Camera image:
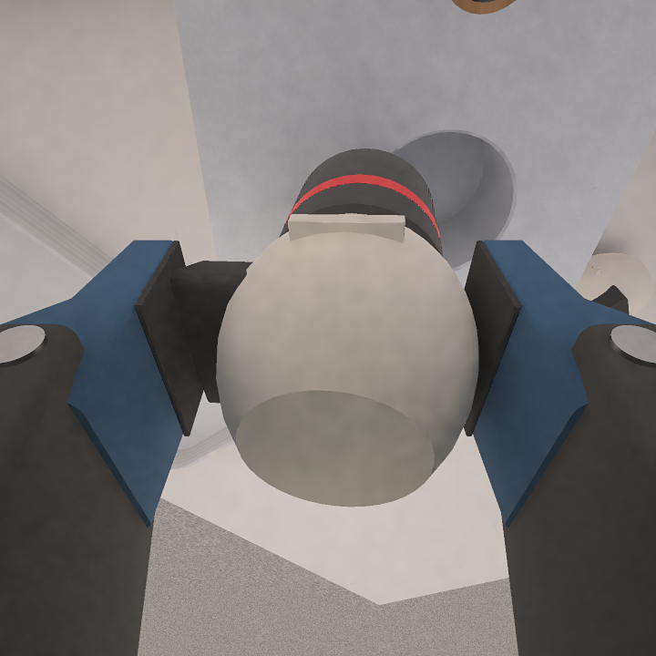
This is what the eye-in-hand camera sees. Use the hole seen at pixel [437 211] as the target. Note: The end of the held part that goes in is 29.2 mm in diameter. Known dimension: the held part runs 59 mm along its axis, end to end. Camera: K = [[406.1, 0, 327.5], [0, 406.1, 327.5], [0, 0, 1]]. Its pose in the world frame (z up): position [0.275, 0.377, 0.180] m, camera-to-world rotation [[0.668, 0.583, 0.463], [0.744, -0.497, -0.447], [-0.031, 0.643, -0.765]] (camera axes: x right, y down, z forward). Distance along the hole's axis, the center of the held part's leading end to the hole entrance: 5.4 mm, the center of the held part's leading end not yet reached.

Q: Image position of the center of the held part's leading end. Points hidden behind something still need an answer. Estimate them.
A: [364, 217]
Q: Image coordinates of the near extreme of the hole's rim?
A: [423, 137]
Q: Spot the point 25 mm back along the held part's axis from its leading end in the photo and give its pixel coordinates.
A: [355, 279]
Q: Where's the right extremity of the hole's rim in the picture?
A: [514, 188]
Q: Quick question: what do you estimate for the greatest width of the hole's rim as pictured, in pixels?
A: 157 px
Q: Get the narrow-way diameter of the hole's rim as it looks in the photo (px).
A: 132 px
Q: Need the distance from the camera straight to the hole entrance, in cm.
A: 9.9 cm
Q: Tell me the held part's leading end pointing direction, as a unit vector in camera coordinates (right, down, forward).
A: [0.12, -0.63, 0.76]
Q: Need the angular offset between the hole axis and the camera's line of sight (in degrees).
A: 26.9 deg
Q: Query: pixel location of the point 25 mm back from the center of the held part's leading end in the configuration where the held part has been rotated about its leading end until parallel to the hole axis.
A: [369, 281]
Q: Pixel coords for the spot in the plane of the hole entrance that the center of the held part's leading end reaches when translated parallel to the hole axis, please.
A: [363, 206]
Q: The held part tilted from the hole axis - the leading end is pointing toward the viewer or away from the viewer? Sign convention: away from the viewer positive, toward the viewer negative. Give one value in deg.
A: 2.1
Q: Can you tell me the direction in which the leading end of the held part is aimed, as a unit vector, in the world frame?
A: [0.07, 0.07, -1.00]
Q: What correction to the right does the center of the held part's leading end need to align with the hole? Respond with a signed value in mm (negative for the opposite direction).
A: 16
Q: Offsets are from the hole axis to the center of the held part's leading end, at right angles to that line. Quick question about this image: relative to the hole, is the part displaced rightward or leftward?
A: It's displaced leftward.
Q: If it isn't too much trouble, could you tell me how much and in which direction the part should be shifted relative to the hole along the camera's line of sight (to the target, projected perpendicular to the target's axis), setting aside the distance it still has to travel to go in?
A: 6 mm away from the camera
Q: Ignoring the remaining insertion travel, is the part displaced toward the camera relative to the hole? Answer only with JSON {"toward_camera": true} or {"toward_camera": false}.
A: {"toward_camera": true}
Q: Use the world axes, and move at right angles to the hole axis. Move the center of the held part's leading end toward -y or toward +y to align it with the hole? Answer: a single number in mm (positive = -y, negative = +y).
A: -12
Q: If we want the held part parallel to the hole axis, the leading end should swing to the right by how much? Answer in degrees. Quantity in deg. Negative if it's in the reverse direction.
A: -4.9
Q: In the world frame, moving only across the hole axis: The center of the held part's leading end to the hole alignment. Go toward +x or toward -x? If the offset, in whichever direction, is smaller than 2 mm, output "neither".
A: +x
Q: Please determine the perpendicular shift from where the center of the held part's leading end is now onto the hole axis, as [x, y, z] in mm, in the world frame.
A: [11.9, 11.9, 0.0]
